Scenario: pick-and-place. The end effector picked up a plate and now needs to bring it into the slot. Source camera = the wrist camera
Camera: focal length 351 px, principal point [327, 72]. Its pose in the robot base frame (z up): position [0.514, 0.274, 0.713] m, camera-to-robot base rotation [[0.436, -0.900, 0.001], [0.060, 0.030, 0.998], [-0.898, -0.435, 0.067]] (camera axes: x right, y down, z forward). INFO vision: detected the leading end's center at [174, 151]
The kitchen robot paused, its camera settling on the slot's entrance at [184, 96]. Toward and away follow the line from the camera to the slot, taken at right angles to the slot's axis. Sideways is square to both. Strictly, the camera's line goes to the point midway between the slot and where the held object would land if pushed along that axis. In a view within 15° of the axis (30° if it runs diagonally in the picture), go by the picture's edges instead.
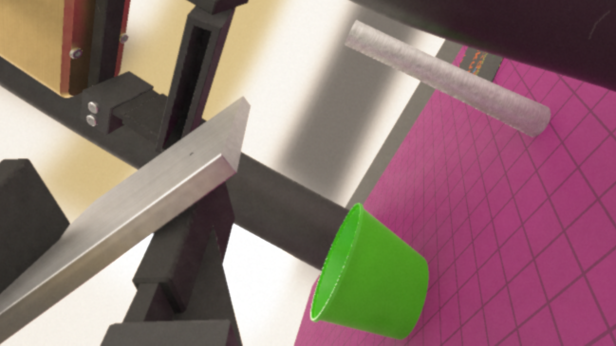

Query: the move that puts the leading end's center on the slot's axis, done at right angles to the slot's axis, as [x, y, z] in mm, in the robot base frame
[4.7, -4.3, 4.9]
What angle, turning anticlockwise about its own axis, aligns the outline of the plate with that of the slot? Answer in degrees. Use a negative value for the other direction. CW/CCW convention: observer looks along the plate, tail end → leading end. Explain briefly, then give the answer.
Across its leading end, its midline runs from [170, 146] to [179, 156]
Matched to the slot, that would run from [168, 150] to [181, 153]
So it's rolled about 34° clockwise
So: 34
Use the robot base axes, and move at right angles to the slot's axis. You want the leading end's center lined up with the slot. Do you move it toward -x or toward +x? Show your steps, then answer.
Move to the right ≈ -6.3 mm, along [-0.05, 0.35, -0.94]
Move away from the viewer ≈ -5.0 mm, along [-0.89, 0.41, 0.20]
x: -6.3 × -0.05 + -5.0 × -0.89 = 4.8 mm
So: +x
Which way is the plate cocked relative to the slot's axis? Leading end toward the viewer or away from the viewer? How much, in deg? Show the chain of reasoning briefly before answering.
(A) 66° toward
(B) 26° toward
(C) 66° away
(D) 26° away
If it were straight, the plate would be seen about 48° from end-on
It's seen about 22° from end-on
Its tail end leans 48 - 22 = 26° toward the viewer, so its leading end points away from the viewer
So: D
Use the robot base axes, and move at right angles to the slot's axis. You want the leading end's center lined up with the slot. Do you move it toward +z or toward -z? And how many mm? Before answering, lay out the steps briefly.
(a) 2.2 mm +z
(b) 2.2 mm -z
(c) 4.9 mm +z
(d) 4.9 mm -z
Move to the right ≈ -6.3 mm, along [-0.05, 0.35, -0.94]
Move away from the viewer ≈ -5.0 mm, along [-0.89, 0.41, 0.20]
z: -6.3 × -0.94 + -5.0 × 0.2 = 4.9 mm
So: c
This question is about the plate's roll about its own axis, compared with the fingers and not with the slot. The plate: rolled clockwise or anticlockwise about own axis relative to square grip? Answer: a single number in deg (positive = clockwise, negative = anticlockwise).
-33
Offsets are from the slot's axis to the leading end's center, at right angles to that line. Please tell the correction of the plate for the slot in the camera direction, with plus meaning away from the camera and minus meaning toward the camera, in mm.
-5.0 mm
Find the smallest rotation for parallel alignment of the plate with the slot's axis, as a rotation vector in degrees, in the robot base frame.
[4, 7, -25]
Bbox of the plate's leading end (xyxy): [95, 95, 251, 210]
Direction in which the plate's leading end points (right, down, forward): [-0.17, -0.11, 0.98]
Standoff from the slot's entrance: 22.0 mm
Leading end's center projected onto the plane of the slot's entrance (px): [194, 112]
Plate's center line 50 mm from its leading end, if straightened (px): [91, 315]
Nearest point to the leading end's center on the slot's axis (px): [161, 134]
